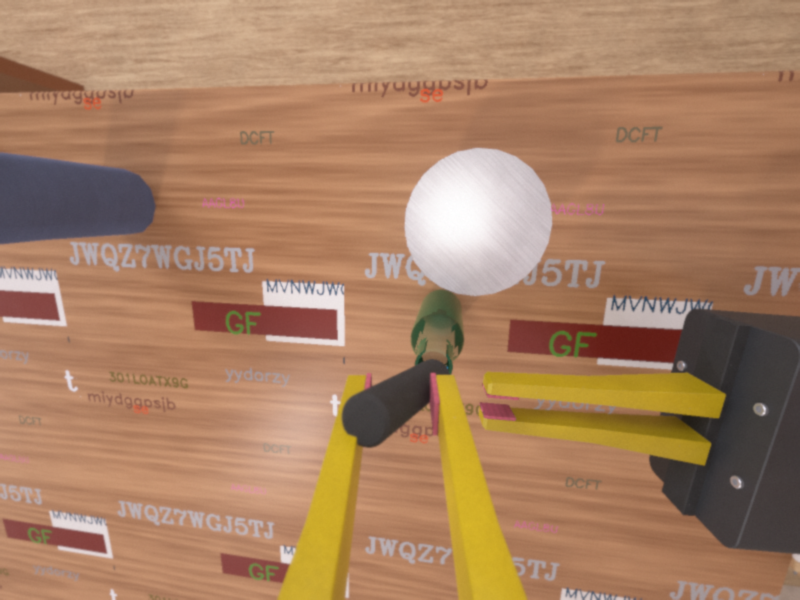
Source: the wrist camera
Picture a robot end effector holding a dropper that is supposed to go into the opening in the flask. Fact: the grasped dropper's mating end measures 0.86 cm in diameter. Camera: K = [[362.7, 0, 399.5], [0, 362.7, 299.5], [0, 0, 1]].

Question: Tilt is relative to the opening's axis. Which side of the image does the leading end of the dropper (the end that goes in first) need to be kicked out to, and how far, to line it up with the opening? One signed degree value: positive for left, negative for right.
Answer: 15°
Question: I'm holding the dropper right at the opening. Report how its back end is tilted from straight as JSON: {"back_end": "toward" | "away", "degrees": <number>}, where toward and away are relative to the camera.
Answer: {"back_end": "toward", "degrees": 12}
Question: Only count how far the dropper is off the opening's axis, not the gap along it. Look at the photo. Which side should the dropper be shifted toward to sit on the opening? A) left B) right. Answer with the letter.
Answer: A
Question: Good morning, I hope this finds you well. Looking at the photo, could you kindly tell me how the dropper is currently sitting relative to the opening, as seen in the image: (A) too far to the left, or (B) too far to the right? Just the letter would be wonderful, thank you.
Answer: B
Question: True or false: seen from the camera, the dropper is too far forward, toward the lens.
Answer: True
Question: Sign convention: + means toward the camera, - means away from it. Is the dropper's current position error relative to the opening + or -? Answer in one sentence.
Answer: The error is +.
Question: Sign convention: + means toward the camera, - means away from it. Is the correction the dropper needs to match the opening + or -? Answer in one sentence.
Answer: The correction is -.
